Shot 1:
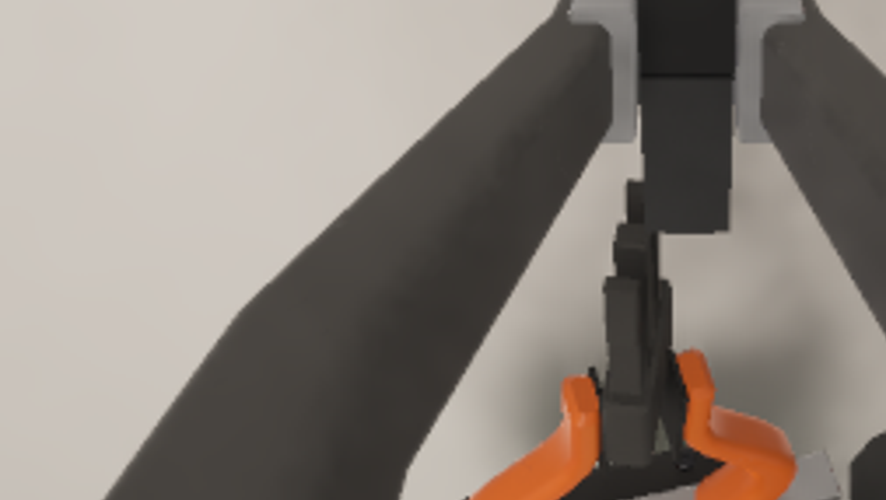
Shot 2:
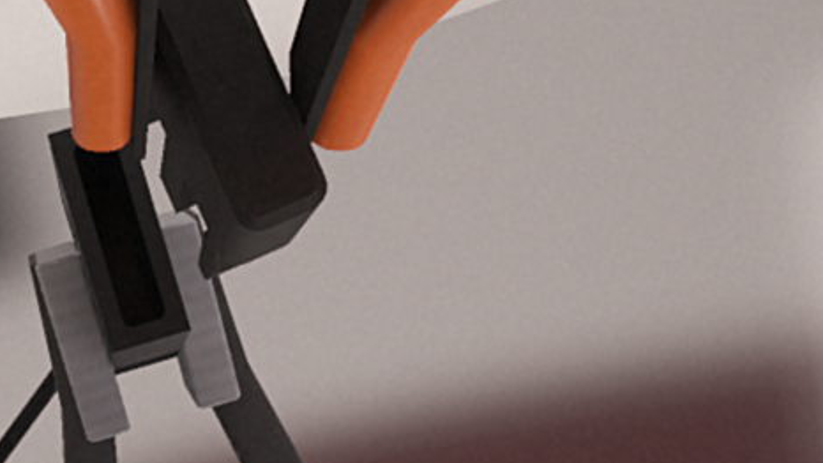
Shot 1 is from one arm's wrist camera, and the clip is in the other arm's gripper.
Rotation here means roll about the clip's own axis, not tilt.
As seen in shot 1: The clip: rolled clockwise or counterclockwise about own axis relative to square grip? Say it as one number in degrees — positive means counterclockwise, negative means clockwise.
-24
